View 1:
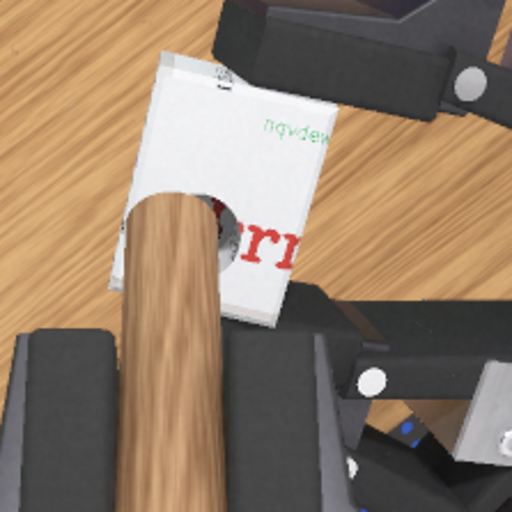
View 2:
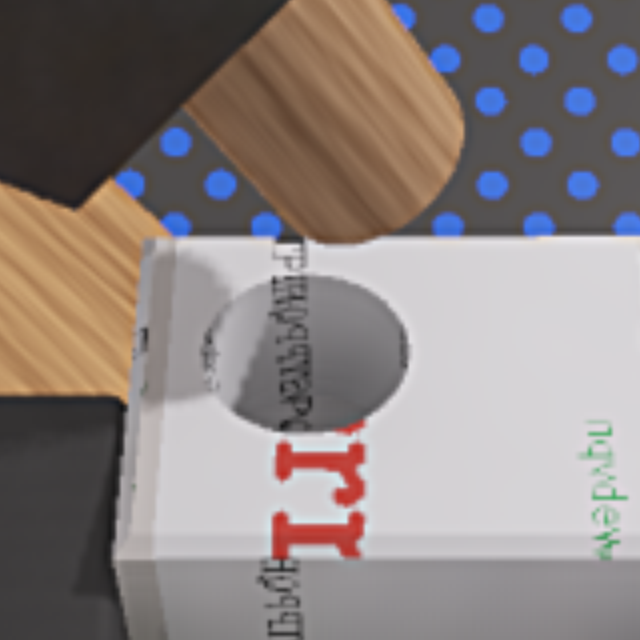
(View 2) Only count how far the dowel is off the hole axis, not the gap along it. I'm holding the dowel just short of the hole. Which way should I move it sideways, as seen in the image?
Left.
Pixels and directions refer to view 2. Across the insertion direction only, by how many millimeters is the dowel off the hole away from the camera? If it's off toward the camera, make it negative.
+4 mm
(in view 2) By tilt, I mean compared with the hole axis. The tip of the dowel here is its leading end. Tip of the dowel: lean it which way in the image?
Left
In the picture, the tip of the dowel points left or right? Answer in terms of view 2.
right
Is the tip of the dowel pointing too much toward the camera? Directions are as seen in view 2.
No
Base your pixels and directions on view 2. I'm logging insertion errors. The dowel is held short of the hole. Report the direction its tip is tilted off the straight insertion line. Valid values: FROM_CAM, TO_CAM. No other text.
FROM_CAM
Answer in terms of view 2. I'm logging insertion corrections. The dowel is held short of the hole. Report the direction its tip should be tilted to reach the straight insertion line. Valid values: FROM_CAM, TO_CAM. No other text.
TO_CAM
